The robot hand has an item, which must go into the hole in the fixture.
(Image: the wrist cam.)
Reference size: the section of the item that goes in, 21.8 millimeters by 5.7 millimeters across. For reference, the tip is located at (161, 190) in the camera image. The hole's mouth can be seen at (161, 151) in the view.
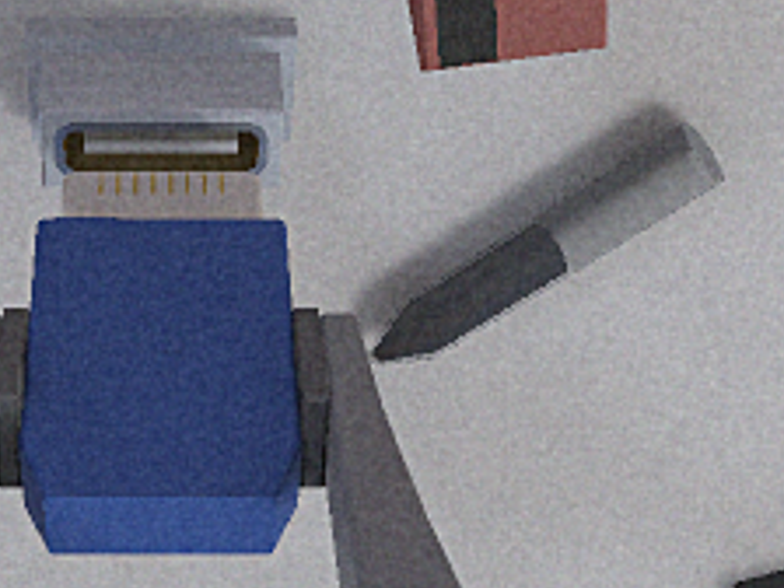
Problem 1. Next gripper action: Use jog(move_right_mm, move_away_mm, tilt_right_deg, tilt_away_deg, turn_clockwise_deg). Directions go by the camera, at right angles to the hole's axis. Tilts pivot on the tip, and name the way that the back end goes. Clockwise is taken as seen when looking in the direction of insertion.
jog(0.0, 0.1, 0, 0, 0)

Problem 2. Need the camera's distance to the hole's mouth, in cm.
19.8 cm

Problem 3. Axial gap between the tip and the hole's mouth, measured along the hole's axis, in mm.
7.0 mm

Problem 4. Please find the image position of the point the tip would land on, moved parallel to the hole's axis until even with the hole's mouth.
(161, 150)
